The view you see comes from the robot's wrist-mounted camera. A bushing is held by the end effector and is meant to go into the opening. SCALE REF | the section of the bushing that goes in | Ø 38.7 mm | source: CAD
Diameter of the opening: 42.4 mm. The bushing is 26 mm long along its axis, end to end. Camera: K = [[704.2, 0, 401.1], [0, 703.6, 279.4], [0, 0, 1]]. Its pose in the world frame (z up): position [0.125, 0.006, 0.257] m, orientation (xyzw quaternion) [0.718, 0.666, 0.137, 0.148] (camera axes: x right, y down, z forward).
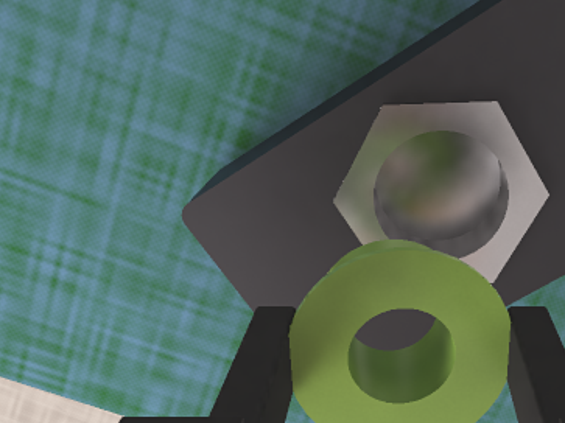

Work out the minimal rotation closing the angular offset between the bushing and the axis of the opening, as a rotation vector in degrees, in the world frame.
[6, 0, 0]
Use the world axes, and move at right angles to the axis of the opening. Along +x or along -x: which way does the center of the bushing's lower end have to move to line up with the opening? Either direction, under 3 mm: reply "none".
-x
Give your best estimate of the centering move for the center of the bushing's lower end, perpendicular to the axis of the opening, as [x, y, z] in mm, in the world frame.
[-15.0, 16.2, 0.0]
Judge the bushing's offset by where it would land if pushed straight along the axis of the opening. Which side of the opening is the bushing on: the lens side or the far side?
the far side
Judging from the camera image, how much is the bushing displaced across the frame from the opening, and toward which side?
16 mm toward the left
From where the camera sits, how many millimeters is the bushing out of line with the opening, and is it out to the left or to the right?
16 mm, to the left
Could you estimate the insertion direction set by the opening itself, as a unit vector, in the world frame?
[0.00, 0.00, -1.00]
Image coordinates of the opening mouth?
[441, 198]
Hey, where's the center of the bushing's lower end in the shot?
[391, 308]
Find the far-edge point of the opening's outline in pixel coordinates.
[443, 261]
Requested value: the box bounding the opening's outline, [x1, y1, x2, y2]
[373, 131, 508, 260]
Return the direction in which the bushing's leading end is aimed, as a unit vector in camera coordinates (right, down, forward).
[-0.11, -0.39, 0.91]
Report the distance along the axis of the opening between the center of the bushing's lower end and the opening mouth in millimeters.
46 mm
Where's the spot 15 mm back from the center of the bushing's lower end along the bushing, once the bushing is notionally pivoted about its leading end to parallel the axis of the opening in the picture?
[390, 335]
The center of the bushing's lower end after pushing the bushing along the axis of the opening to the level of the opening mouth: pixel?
[392, 247]
